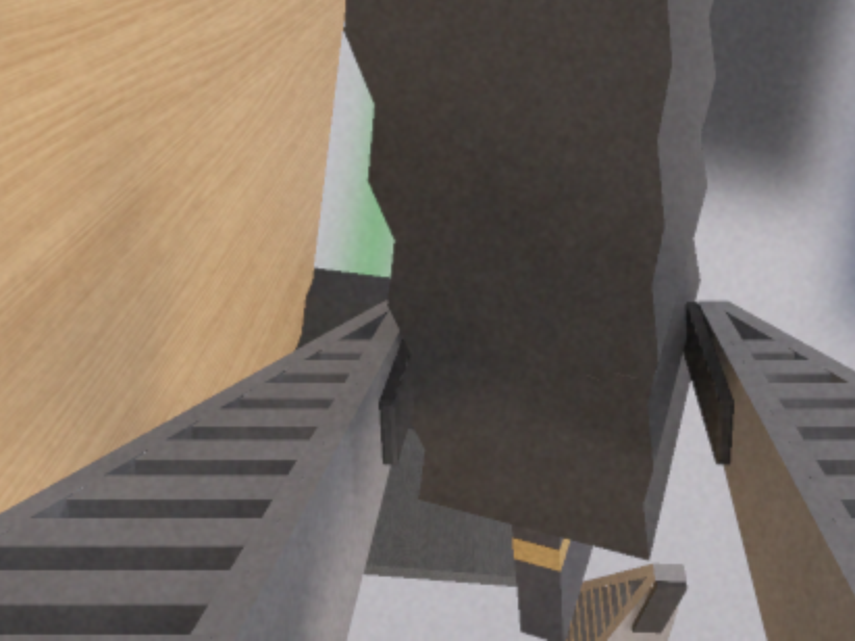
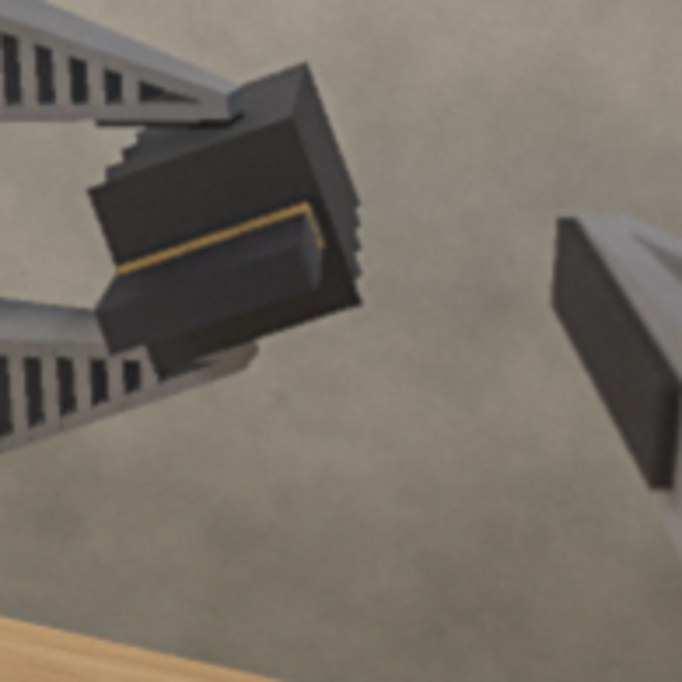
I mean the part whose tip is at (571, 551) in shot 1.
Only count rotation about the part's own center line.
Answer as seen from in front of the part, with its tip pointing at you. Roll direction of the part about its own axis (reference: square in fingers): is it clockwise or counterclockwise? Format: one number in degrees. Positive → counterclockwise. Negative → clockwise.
17.4
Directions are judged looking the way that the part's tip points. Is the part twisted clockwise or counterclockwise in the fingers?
Clockwise
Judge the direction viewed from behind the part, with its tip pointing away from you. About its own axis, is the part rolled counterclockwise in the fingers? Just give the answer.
No
